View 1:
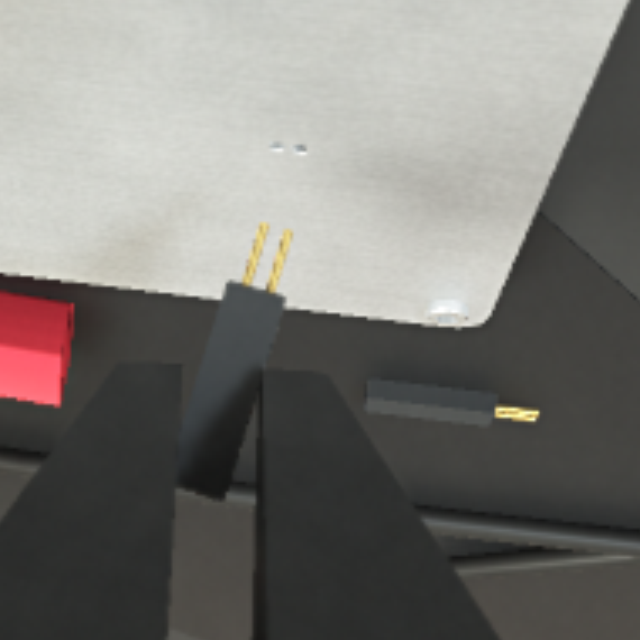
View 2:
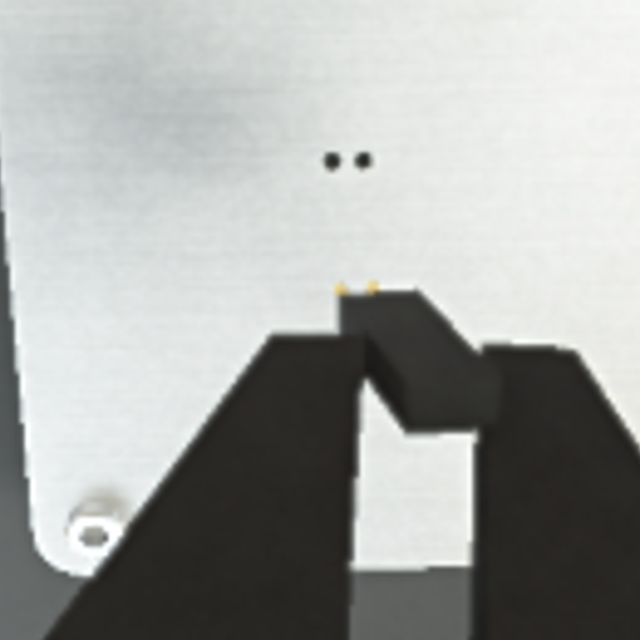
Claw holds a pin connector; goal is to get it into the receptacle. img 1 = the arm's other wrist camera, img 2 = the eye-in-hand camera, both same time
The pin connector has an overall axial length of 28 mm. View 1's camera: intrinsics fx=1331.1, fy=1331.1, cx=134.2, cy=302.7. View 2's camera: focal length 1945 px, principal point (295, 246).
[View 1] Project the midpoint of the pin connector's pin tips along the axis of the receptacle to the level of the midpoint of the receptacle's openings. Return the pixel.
(290, 124)
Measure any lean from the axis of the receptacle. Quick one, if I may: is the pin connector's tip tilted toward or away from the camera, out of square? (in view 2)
Away
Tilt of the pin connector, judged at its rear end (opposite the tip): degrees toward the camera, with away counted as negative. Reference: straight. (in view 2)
13°
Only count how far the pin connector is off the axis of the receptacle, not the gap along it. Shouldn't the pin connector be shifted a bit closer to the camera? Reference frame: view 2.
Yes
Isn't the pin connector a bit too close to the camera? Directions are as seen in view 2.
No
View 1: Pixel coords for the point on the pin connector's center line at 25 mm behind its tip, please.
(203, 462)
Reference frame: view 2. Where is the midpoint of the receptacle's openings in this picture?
(347, 161)
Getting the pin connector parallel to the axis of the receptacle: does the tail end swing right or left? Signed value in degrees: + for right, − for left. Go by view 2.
-11
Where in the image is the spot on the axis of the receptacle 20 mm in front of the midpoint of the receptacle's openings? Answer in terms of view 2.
(361, 284)
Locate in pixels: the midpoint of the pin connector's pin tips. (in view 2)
(356, 288)
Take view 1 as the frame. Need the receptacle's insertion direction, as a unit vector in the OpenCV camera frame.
[0.16, -0.89, 0.42]
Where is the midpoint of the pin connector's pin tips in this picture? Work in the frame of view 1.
(276, 227)
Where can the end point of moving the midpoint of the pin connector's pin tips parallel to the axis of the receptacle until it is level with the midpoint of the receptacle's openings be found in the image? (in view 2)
(347, 212)
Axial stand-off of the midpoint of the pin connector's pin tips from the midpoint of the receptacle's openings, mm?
12.5 mm
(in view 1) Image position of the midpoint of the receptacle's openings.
(288, 148)
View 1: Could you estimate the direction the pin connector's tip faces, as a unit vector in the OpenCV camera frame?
[0.31, -0.94, 0.17]
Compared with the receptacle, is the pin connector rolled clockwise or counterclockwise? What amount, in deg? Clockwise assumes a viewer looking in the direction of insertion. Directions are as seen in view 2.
Can't tell exactly from this view: somewhere between 12° clockwise and 18° counterclockwise. I'd look again from closer, or from another side.
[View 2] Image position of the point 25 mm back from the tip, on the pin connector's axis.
(442, 392)
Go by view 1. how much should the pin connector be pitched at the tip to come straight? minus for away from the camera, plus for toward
-14°
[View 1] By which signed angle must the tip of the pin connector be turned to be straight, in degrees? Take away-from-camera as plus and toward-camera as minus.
+14°
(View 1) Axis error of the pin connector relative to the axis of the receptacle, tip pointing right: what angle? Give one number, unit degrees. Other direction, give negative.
9
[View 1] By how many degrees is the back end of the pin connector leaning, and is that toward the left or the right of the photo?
9°, toward the left.
